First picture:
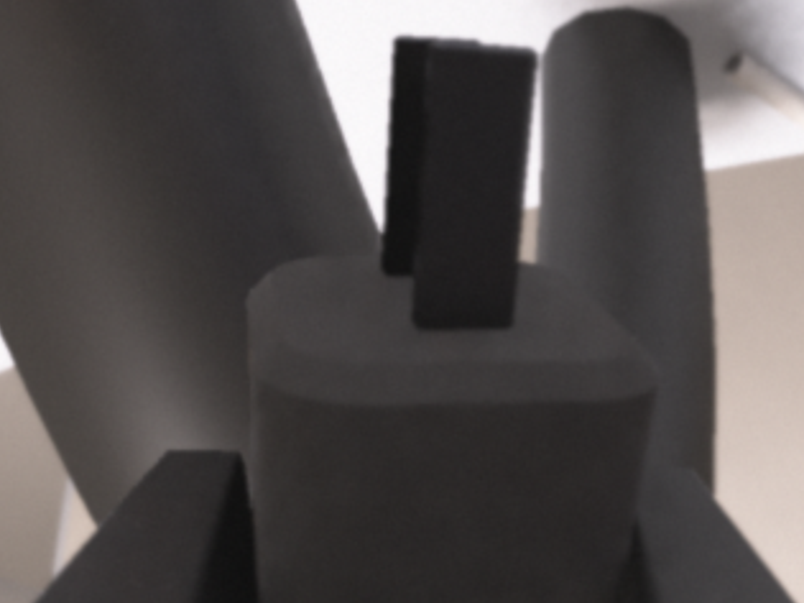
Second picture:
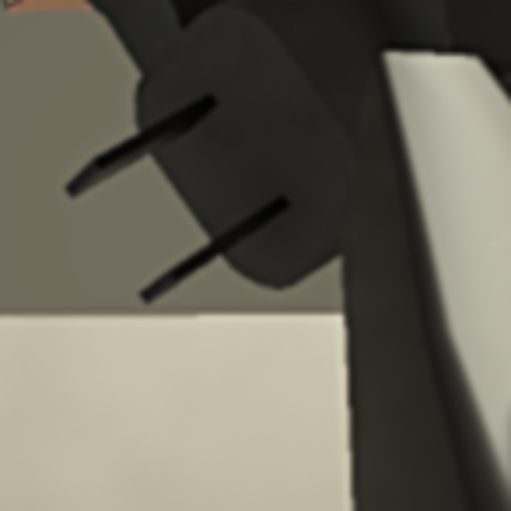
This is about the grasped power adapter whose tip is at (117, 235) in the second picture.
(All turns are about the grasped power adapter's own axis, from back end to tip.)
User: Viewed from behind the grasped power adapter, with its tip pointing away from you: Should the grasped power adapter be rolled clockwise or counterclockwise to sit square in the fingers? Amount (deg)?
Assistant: Counterclockwise, 12.4 degrees

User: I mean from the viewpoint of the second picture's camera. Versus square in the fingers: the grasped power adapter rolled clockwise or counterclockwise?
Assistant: Counterclockwise

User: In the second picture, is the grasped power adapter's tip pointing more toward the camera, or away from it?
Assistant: Toward
